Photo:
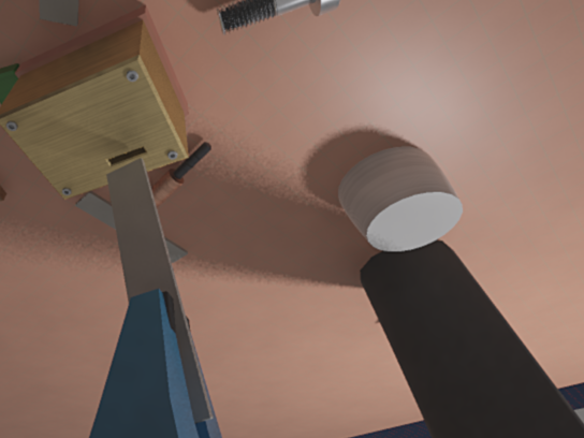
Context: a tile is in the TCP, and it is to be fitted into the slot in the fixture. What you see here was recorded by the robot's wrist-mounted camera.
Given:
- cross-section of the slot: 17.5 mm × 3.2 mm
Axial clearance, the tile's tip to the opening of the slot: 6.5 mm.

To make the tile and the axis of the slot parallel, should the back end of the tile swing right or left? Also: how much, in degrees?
left, 13°
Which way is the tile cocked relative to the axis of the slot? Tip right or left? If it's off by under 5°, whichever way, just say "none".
left
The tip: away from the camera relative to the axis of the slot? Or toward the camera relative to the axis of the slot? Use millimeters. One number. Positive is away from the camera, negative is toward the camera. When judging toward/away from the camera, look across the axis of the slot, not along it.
1
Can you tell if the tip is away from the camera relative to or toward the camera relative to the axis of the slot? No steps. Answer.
away
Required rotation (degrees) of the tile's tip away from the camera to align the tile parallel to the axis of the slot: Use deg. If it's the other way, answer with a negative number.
5
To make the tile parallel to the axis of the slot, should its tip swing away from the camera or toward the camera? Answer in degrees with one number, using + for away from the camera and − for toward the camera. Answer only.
5
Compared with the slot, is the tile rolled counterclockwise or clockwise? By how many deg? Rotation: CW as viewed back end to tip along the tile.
counterclockwise, 1°
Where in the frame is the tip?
(124, 167)
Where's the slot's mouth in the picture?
(126, 156)
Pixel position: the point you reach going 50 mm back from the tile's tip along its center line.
(147, 270)
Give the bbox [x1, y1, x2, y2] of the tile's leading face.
[106, 157, 143, 177]
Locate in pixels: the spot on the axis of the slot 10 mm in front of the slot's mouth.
(125, 171)
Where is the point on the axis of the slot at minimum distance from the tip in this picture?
(125, 165)
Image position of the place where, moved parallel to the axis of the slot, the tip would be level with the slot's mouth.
(126, 158)
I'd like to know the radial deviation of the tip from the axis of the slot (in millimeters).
1 mm
